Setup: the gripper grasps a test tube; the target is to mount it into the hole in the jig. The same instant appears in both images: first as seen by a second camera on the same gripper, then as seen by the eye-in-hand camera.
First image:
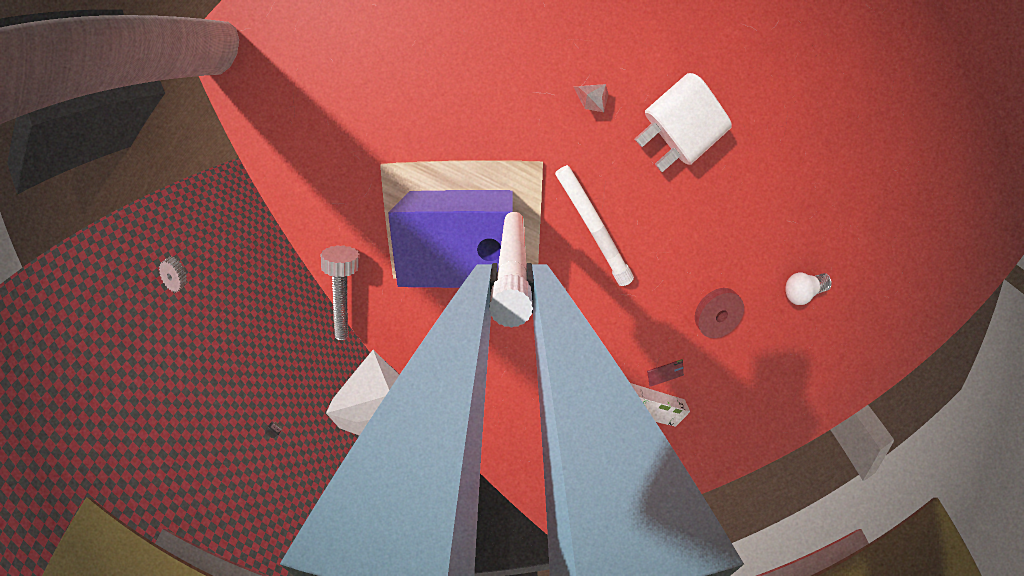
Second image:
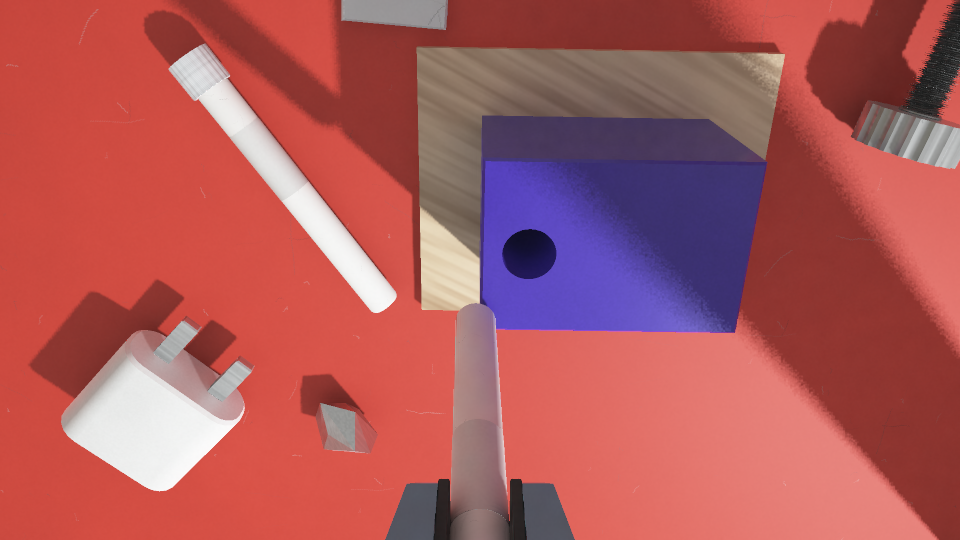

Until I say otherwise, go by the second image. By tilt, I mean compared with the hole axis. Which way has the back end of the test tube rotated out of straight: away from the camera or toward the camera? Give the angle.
Away from the camera, 3°
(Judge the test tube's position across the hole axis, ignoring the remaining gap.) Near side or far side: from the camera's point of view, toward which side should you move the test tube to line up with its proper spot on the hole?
Near side
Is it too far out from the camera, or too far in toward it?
Too far out from the camera, 17 mm.
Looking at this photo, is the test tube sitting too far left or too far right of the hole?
It's sitting too far left.
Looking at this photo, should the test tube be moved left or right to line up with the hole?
It should be moved right.
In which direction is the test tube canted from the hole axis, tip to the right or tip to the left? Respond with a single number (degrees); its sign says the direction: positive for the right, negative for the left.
-1
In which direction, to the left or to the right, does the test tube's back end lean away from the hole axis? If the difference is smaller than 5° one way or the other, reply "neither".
neither
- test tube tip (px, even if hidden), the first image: (514,220)
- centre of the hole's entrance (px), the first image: (489,249)
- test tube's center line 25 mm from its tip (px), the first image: (513,235)
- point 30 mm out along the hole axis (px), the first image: (486,274)
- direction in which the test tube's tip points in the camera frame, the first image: [0.02, -0.44, 0.90]
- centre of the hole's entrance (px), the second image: (529,254)
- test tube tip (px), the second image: (475,318)
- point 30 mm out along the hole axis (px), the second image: (538,309)
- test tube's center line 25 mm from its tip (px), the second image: (476,374)
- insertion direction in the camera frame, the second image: [0.00, -0.41, 0.91]
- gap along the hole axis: 2 mm
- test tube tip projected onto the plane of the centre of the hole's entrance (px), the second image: (475,315)
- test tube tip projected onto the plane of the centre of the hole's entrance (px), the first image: (514,219)
